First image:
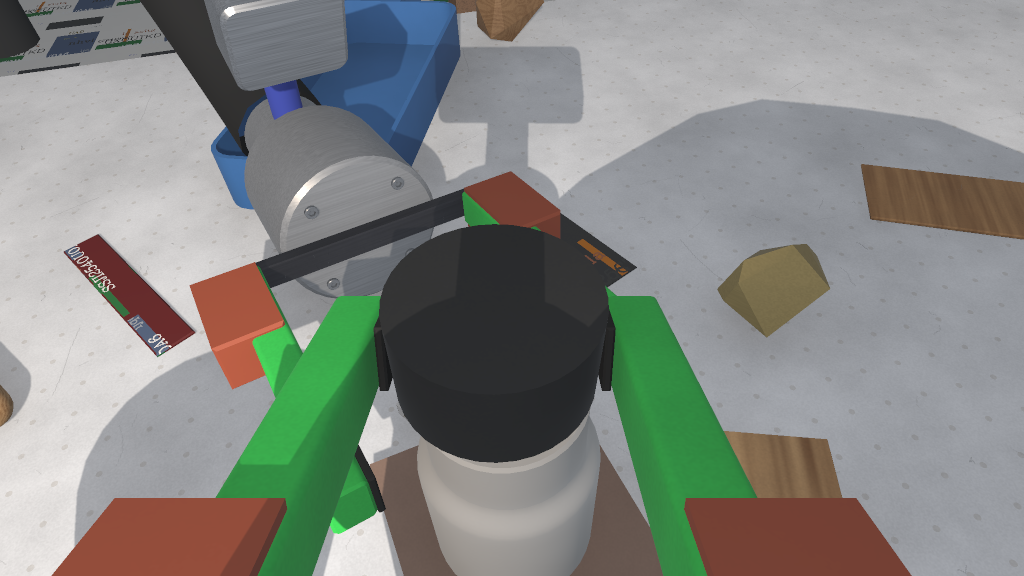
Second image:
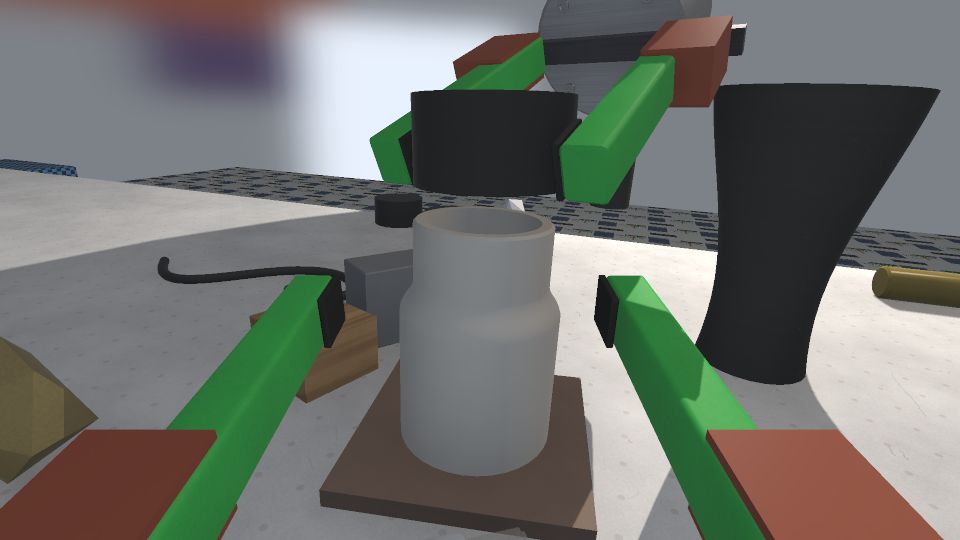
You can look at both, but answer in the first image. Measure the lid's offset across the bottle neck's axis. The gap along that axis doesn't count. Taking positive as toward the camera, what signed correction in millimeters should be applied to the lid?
-1.5 mm
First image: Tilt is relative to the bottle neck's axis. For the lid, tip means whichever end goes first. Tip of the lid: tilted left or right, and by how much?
Left by 2°
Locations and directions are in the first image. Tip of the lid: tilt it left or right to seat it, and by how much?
Right by 2°
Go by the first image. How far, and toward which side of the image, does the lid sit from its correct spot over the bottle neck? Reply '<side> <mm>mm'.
left 1.4mm
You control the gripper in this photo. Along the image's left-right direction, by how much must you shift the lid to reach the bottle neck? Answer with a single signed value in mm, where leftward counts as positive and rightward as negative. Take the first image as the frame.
-1.4 mm
